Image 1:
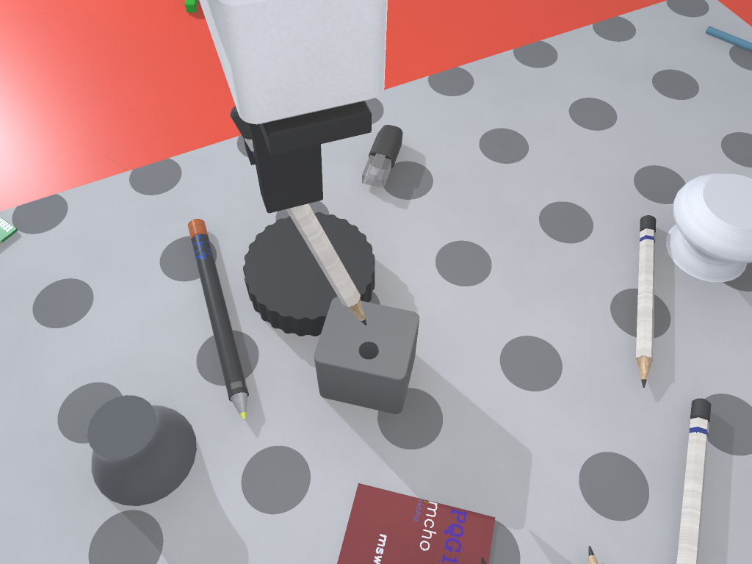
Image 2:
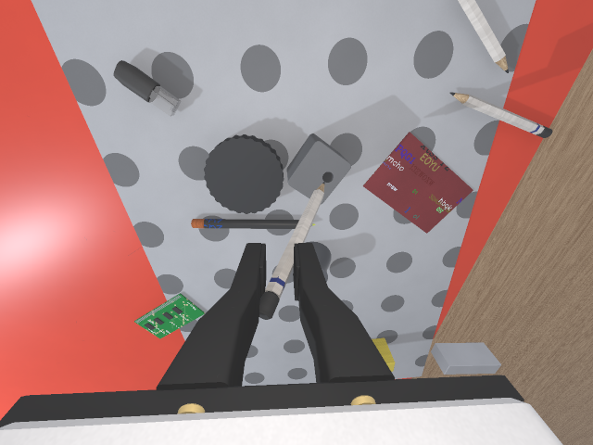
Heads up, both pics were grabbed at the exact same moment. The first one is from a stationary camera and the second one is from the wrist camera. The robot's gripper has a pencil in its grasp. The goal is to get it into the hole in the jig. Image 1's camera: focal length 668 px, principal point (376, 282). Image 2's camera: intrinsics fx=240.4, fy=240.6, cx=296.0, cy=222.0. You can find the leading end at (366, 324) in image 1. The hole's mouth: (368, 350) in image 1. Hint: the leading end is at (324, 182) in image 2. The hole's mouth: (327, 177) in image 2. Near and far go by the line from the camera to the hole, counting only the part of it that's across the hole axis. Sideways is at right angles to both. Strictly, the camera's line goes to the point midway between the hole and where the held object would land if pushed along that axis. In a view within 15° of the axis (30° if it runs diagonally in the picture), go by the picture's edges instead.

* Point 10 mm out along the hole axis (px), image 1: (368, 337)
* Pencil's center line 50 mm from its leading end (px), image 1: (307, 223)
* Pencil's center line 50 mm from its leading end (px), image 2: (299, 235)
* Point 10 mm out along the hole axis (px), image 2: (330, 181)
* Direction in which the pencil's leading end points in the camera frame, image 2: [0.33, -0.66, 0.67]
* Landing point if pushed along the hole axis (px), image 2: (321, 176)
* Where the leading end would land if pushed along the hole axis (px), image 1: (366, 340)

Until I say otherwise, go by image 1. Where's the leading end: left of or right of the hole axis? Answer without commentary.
Left

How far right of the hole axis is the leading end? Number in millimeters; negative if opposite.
-1.0

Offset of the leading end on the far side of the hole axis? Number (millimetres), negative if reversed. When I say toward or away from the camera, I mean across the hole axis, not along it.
4.5

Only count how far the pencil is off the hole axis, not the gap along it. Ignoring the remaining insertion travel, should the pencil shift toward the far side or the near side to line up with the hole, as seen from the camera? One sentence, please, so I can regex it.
It should shift toward the near side.

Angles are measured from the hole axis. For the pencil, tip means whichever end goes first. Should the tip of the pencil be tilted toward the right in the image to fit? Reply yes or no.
no

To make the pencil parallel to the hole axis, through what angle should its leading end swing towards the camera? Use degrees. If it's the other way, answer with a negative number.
-17
